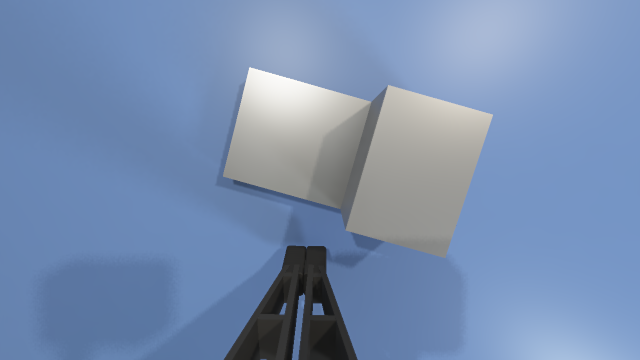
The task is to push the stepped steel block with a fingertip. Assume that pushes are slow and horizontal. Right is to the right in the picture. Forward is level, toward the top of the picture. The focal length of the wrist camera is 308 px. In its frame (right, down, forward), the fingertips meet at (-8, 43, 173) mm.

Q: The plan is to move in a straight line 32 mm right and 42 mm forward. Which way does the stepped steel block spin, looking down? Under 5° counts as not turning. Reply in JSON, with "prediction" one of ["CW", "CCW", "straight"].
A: {"prediction": "CCW"}
